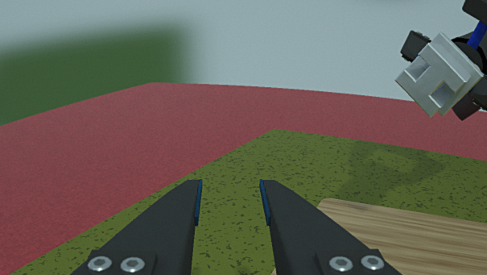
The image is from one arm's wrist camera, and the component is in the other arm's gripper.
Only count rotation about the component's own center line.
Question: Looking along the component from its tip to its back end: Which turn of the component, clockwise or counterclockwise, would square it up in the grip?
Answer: Counterclockwise
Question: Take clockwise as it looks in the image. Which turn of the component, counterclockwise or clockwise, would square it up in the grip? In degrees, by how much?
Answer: Counterclockwise, 15°
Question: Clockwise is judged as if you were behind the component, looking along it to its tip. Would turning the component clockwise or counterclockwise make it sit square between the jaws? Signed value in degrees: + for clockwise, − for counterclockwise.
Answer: 15
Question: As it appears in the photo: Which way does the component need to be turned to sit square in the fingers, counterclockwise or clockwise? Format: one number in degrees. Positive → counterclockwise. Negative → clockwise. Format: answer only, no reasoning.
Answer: 15
